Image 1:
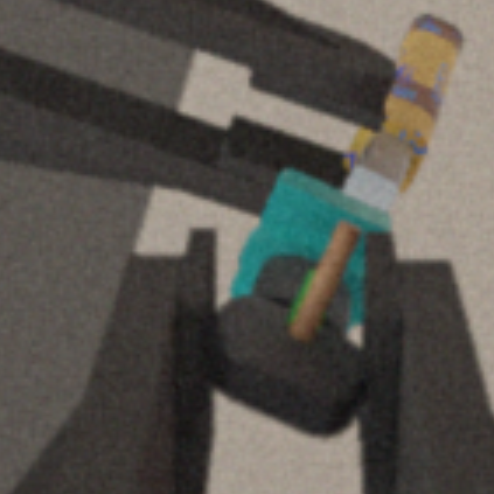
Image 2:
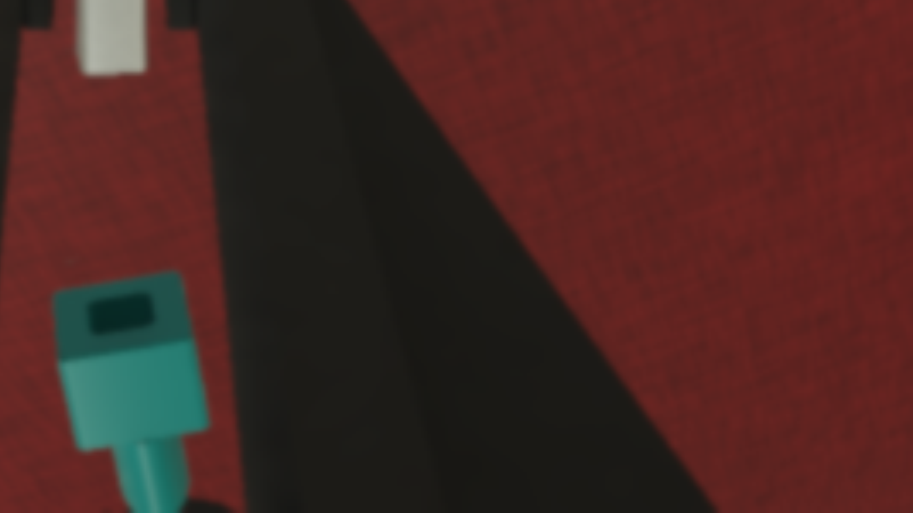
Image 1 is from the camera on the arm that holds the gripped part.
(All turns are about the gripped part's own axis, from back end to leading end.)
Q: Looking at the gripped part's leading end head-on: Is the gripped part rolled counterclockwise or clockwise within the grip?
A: Counterclockwise
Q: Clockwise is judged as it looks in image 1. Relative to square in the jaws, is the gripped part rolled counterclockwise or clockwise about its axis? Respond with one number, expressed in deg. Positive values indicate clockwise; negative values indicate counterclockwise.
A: 23
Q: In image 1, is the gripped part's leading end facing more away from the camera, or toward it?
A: Away
